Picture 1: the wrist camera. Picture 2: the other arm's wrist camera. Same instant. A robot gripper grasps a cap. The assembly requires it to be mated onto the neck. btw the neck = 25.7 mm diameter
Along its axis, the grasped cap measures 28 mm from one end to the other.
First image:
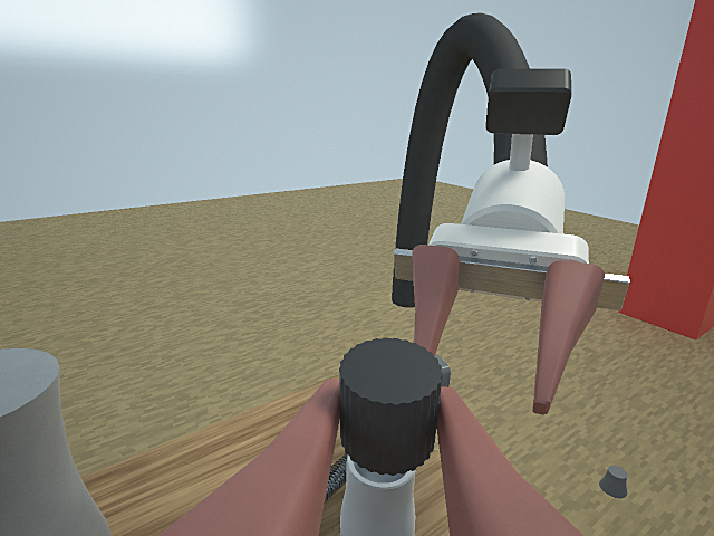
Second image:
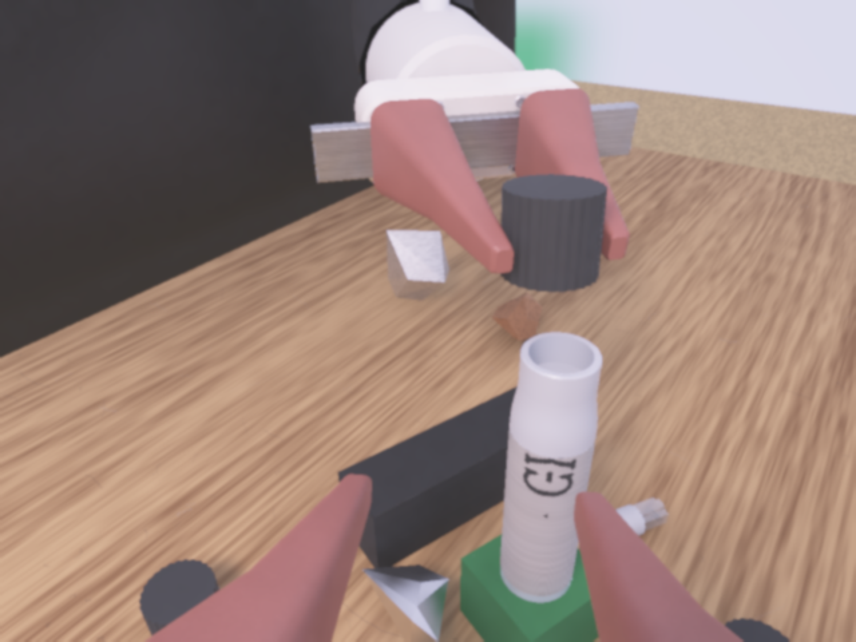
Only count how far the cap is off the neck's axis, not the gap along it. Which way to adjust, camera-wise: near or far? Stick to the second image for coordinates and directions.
Near.
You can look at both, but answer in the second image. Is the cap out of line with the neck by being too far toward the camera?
No
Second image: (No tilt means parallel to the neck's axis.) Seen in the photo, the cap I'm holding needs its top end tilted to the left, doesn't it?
No
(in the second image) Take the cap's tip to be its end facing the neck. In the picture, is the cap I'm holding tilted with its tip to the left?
No
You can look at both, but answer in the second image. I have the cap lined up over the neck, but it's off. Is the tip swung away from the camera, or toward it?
Toward the camera.
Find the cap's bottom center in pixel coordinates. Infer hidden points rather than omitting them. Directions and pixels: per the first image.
[387, 435]
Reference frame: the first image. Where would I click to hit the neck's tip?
[381, 460]
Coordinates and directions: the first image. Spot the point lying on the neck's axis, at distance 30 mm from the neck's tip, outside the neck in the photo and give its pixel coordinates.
[385, 392]
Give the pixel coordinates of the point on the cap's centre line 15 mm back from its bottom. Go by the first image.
[389, 400]
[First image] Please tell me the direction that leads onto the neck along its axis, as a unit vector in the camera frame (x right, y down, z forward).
[-0.03, 0.94, 0.34]
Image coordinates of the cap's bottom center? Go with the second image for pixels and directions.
[548, 273]
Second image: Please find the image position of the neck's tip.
[561, 353]
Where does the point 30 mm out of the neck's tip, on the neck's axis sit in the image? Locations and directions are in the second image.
[570, 270]
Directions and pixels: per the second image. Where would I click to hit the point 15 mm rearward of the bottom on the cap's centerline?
[551, 227]
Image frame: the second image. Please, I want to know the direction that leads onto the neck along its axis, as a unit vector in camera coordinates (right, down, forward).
[0.02, 0.84, 0.54]
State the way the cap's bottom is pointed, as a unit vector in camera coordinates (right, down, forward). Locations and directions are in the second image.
[0.03, 0.90, 0.44]
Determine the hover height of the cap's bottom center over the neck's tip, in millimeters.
22.7
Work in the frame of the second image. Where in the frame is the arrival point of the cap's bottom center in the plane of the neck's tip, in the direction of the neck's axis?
[542, 332]
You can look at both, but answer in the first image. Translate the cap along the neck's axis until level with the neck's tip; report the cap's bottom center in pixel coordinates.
[383, 488]
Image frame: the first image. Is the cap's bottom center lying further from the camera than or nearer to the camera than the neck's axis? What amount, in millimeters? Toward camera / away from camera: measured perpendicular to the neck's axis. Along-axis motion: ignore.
12.8 mm nearer
